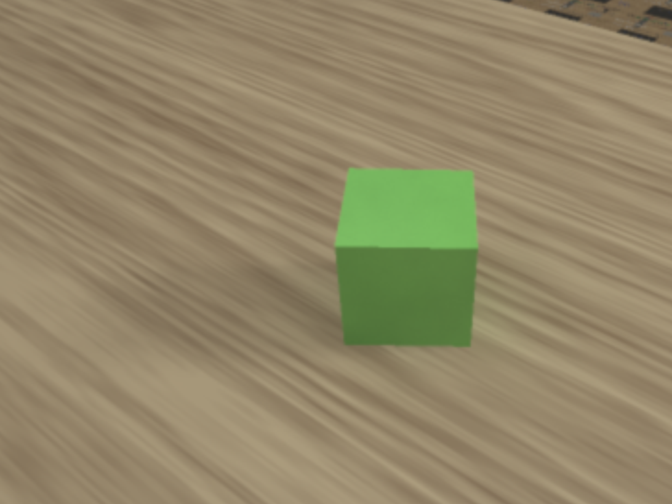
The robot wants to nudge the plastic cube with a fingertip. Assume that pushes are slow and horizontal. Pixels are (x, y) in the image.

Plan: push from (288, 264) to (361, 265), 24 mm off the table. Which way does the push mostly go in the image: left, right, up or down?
right

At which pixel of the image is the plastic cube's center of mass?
(409, 256)

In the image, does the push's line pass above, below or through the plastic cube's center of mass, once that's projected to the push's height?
Below it

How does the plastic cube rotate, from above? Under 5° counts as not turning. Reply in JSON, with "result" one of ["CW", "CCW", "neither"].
{"result": "CCW"}
